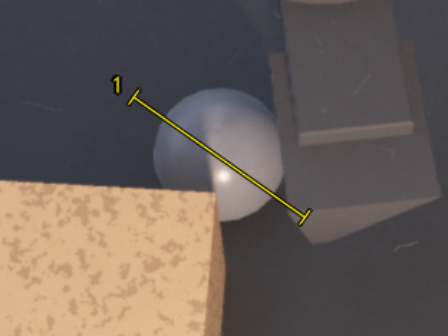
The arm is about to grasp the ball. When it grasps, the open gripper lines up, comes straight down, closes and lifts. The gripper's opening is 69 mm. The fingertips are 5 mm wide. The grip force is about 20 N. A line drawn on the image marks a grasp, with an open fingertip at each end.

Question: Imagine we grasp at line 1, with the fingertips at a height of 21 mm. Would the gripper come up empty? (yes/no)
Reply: no
